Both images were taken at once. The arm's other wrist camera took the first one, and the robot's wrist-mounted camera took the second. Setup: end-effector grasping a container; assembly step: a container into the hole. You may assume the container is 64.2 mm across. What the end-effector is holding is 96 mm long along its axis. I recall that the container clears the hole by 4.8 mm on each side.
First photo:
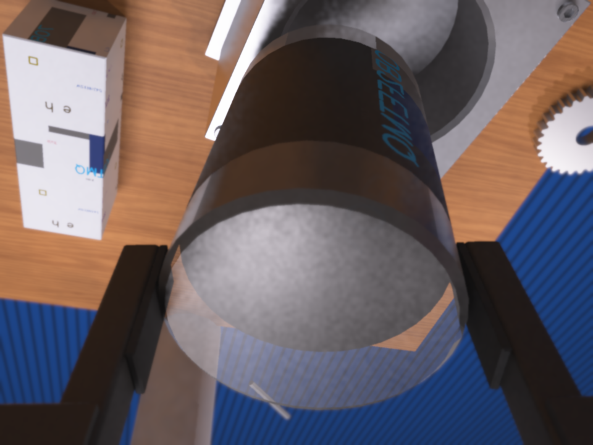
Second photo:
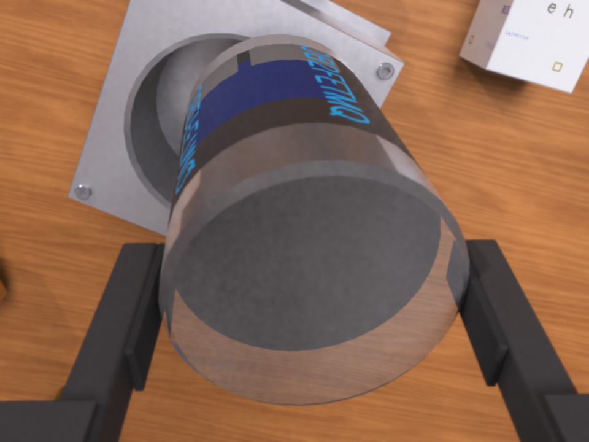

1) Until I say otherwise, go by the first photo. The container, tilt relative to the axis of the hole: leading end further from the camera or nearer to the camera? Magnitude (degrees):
Further, 8.1°
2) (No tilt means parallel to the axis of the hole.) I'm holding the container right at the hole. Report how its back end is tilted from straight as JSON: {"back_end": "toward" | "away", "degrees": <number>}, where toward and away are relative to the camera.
{"back_end": "toward", "degrees": 8.1}
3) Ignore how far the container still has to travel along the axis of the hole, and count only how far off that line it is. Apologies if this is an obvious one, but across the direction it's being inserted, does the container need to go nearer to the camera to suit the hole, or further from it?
nearer
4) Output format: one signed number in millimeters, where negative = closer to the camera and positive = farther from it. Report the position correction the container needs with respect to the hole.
-4.0
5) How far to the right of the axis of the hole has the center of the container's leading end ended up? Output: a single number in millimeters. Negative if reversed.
-22.2
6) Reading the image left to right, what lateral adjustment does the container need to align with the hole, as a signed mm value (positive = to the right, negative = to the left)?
+22.2 mm
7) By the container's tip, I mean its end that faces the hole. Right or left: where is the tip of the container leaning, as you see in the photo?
right
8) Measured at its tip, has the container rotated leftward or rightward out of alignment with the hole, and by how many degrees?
Rightward, 3.9°
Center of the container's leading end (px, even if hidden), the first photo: (327, 116)
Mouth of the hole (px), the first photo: (383, 71)
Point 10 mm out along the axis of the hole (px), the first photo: (387, 85)
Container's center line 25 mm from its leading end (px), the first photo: (324, 152)
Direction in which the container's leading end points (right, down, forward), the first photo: [0.08, -0.60, 0.79]
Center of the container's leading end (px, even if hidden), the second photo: (277, 126)
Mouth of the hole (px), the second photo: (225, 138)
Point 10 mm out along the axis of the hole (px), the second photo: (222, 146)
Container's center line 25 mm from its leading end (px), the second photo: (284, 156)
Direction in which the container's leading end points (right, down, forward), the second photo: [-0.11, -0.53, 0.84]
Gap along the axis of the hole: 15.0 mm
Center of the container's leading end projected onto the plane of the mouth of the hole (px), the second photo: (278, 115)
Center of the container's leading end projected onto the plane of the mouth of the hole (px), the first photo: (325, 93)
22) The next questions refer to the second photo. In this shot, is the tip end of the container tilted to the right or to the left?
It's tilted to the left.
